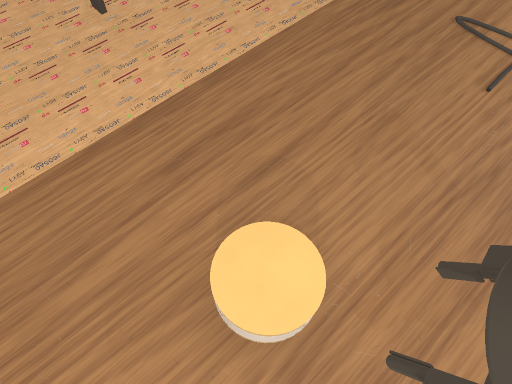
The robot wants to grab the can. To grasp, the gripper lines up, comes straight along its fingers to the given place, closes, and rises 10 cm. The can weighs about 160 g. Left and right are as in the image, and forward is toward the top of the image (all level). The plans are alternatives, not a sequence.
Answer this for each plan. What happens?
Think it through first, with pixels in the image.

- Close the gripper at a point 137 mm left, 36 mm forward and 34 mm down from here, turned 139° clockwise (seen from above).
Open fingertips: [201, 232] and [200, 314]
Their height above the table: 38 mm
Way in: clear.
Between the pads: nothing. They close 6 mm short of it.
Answer: The fingers miss it, and close on air.

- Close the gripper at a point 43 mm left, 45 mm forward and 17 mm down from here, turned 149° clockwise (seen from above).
Open fingertips: [332, 294] and [333, 212]
Their height above the table: 55 mm
Way in: clear.
Between the pads: nothing. They close 30 mm to the side of it.
Answer: The fingers miss it, and close on air.
